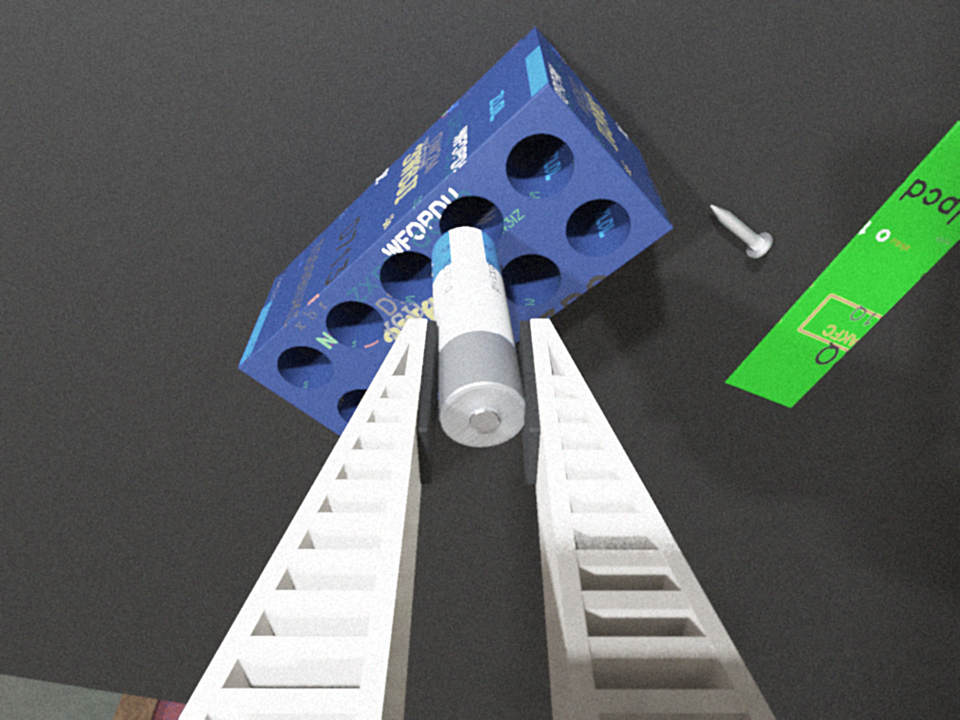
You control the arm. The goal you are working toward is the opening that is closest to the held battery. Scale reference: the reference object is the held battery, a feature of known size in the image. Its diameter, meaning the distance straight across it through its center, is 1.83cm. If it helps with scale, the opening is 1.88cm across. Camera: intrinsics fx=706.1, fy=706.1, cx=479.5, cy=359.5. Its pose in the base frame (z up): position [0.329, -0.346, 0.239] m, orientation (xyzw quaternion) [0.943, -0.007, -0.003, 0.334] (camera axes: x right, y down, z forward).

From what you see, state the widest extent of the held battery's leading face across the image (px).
66 px
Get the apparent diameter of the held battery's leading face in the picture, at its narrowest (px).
57 px
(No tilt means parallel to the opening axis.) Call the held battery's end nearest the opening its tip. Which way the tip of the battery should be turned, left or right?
It should be turned to the right.
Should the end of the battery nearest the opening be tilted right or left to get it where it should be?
right
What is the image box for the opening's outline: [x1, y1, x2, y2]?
[439, 195, 504, 253]
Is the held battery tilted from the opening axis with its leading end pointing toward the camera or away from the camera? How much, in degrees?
0°
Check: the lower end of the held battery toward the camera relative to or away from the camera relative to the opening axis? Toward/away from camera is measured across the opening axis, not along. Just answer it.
Away
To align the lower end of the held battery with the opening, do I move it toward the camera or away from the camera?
Toward
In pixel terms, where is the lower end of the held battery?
(464, 256)
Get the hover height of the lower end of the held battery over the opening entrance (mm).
11.3 mm
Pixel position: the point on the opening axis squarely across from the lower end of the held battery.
(471, 245)
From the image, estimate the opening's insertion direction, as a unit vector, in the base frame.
[0.00, 0.00, -1.00]
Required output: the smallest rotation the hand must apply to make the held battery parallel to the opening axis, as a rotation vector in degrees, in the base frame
[0, -4, 0]
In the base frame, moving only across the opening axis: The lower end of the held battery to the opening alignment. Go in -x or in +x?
+x
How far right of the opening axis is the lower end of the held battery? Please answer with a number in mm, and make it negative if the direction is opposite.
-1.8
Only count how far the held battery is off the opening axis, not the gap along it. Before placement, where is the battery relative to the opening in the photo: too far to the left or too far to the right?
It's too far to the left.
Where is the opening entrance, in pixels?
(471, 225)
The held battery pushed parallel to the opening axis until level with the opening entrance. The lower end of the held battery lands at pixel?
(465, 236)
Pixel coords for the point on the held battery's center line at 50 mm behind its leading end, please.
(478, 370)
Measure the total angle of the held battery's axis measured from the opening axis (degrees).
4°
